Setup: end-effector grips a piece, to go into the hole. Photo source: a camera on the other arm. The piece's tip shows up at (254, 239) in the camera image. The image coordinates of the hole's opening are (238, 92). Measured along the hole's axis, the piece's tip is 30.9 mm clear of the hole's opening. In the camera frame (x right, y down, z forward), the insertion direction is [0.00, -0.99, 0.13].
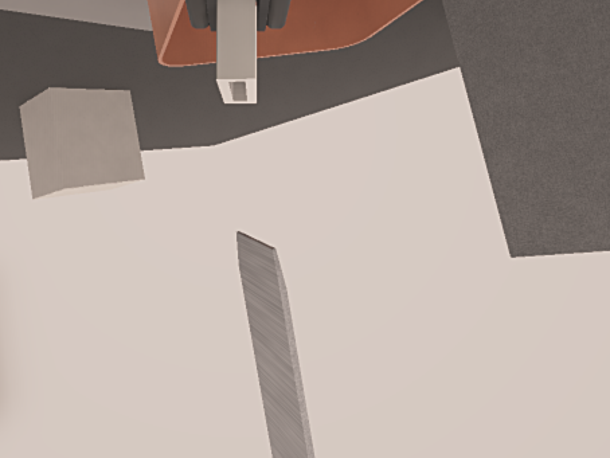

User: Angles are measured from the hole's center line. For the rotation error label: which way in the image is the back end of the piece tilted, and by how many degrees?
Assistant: Right, 9°

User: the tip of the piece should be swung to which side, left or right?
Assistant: right

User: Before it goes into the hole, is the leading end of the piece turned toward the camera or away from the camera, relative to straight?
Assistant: toward

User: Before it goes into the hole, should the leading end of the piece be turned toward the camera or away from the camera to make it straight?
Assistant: away

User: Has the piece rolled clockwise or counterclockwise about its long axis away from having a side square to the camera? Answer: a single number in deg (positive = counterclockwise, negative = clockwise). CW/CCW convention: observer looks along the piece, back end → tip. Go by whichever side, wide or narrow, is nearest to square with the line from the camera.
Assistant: -24

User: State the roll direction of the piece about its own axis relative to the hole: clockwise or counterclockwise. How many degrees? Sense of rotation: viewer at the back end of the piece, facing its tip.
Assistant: Clockwise, 26°

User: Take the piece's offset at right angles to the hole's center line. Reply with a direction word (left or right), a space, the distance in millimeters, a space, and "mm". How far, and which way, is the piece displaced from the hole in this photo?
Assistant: right 3.2 mm

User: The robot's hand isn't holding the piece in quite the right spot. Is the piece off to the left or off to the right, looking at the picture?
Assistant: It's off to the right.
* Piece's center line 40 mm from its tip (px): (284, 417)
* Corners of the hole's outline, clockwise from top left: (228, 81), (245, 81), (247, 101), (233, 101)
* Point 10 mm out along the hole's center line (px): (238, 139)
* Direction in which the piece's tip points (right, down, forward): [-0.17, -0.98, -0.10]
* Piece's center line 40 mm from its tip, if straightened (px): (255, 444)
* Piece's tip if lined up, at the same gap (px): (239, 240)
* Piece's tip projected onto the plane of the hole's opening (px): (253, 93)
